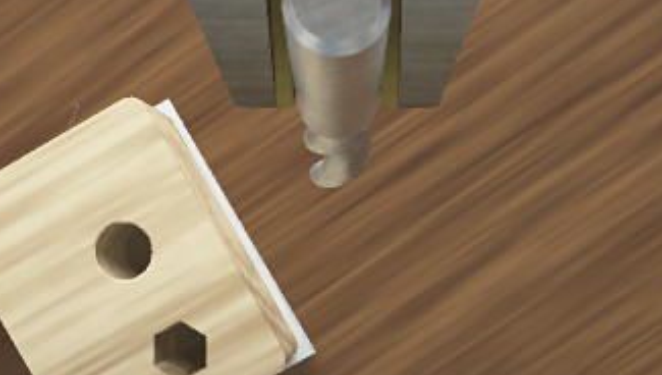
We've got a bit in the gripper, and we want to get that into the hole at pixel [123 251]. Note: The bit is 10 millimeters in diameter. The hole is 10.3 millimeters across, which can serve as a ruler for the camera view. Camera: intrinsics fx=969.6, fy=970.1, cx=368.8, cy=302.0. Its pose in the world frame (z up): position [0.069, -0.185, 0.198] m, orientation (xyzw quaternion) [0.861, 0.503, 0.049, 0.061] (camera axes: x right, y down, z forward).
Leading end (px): [337, 169]
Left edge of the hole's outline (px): [94, 251]
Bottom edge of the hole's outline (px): [123, 280]
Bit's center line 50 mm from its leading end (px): [337, 84]
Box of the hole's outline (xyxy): [94, 222, 151, 280]
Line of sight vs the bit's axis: 11 degrees
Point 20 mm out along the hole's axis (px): [87, 252]
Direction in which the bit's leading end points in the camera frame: [-0.03, 0.06, 1.00]
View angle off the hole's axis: 16 degrees
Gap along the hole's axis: 7.1 mm
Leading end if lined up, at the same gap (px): [111, 251]
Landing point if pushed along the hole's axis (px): [340, 172]
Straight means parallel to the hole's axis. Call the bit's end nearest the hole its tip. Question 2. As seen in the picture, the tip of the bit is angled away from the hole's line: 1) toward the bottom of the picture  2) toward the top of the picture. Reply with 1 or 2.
1
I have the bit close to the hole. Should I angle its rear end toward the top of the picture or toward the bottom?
Bottom
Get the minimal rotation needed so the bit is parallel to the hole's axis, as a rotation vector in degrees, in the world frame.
[6, 5, 1]
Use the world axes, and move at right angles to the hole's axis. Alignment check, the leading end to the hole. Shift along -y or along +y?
-y
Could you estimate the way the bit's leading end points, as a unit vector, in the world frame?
[0.18, -0.11, -0.98]
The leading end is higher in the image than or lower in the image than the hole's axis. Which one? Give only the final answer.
Higher
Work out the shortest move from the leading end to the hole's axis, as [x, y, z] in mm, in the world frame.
[-6.7, -40.6, -0.7]
